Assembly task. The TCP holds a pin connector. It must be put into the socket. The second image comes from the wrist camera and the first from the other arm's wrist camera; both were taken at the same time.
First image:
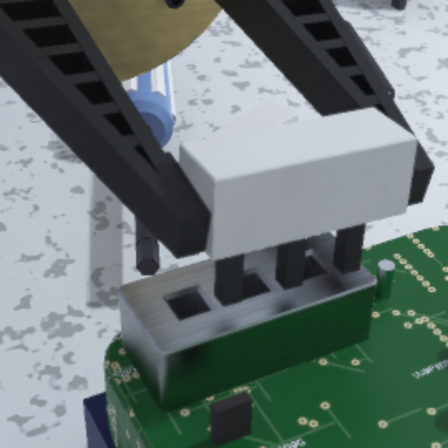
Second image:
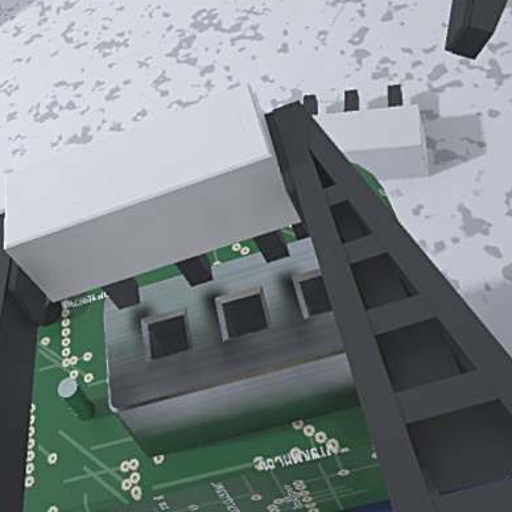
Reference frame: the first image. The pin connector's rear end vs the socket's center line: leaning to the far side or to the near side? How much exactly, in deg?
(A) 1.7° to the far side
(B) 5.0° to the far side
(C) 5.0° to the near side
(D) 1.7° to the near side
B
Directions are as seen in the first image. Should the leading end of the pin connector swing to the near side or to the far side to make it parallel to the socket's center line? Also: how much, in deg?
5.0° to the far side
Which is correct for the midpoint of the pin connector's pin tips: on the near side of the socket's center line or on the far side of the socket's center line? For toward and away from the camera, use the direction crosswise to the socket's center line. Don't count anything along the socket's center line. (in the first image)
Near side
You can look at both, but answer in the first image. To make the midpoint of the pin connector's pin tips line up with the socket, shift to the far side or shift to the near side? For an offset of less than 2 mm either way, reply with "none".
Far side
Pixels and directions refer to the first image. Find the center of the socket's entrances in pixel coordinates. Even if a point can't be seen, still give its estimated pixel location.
[249, 283]
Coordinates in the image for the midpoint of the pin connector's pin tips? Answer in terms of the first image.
[288, 282]
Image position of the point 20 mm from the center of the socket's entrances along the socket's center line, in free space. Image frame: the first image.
[252, 192]
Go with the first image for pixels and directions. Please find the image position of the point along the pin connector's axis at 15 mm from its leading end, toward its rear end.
[294, 209]
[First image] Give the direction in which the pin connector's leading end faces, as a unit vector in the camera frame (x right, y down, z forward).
[-0.04, 0.85, 0.53]
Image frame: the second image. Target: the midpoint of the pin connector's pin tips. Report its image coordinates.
[200, 273]
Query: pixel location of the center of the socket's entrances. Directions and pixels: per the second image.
[242, 312]
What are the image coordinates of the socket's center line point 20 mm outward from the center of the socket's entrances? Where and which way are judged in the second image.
[200, 228]
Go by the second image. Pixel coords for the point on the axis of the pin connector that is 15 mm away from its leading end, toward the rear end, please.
[163, 219]
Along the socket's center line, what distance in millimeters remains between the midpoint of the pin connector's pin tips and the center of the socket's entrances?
3.3 mm
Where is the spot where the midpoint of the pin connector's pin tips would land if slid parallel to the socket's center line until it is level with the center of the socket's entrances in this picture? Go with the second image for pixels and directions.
[207, 285]
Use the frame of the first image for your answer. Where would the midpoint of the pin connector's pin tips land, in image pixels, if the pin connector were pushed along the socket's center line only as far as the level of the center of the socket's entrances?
[287, 296]
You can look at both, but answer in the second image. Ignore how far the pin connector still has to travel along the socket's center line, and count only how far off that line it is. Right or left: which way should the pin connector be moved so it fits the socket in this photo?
right
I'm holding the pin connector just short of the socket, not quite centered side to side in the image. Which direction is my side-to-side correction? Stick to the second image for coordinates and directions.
Rightward.
